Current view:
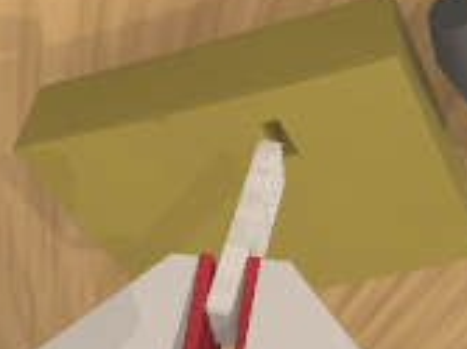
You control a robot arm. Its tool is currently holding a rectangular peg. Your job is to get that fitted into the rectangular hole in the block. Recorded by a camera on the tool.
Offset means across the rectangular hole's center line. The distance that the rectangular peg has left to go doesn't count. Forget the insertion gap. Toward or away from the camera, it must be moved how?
Away from the camera
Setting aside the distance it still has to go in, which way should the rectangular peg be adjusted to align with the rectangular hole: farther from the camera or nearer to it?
Farther
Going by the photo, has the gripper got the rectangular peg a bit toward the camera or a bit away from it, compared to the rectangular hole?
A bit toward the camera, 7.9 mm.
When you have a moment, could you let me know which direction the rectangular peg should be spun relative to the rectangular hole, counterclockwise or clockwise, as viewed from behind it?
Counterclockwise
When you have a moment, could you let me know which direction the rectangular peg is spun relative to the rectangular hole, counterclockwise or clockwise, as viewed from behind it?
Clockwise
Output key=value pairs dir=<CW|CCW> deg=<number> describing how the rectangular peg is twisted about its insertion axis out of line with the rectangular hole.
dir=CW deg=20
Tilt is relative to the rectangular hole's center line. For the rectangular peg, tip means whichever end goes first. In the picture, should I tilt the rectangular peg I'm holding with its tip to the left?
Yes
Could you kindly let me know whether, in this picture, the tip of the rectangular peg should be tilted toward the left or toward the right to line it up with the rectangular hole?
The tip should be tilted toward the left.
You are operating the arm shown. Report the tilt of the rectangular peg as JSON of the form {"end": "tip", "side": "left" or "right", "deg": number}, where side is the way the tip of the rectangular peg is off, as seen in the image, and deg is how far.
{"end": "tip", "side": "right", "deg": 8}
